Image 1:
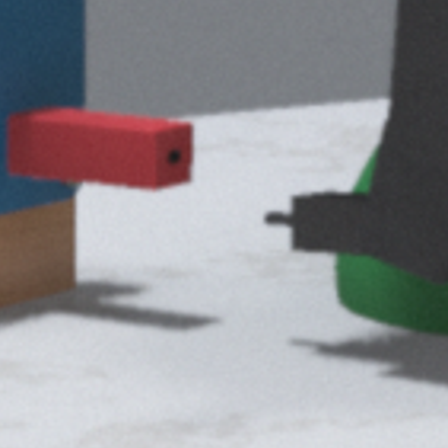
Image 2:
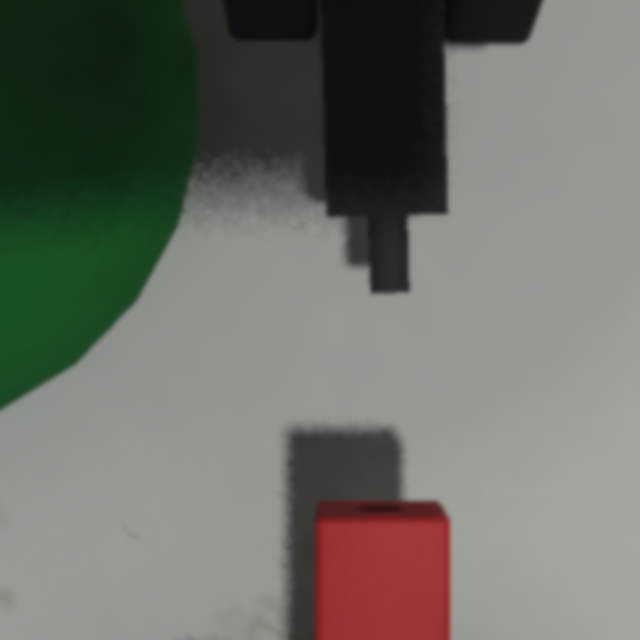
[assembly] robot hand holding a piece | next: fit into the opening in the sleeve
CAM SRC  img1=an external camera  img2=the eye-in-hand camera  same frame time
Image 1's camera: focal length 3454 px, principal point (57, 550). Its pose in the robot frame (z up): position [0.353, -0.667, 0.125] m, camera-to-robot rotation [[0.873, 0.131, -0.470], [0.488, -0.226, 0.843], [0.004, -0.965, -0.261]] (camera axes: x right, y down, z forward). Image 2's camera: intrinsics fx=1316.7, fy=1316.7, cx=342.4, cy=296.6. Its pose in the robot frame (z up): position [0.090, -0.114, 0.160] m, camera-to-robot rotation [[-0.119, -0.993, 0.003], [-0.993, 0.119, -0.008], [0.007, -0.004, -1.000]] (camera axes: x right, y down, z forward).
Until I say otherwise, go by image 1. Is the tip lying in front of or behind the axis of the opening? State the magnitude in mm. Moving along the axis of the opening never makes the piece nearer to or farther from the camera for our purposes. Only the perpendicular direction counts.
Behind, 0.4 mm
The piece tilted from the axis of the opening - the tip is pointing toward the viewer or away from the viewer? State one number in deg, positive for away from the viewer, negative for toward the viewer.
-1.0
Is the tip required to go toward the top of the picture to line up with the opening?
Yes
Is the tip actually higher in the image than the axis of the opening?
No
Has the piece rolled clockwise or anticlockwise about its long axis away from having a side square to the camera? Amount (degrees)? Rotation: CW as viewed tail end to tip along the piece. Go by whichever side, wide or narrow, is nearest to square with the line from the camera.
Unclear from this view: probably between 37.0° clockwise and 20.0° anticlockwise. A closer look or another angle would help.
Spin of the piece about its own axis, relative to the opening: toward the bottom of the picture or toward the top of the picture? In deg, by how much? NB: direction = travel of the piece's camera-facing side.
Can't tell exactly from this view: probably between 9.0° up and 23.0° down. A closer look or another angle would help.
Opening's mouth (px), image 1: (174, 156)
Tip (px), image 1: (269, 218)
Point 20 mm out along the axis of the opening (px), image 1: (267, 167)
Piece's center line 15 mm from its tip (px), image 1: (343, 222)
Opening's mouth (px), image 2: (380, 508)
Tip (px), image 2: (389, 292)
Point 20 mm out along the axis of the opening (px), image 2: (380, 305)
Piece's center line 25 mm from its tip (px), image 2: (384, 53)
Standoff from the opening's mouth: 21.3 mm
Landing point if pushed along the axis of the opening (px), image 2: (389, 495)
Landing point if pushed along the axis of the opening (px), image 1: (169, 206)
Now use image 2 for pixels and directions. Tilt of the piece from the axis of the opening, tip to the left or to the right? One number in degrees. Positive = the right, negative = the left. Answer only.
1.4
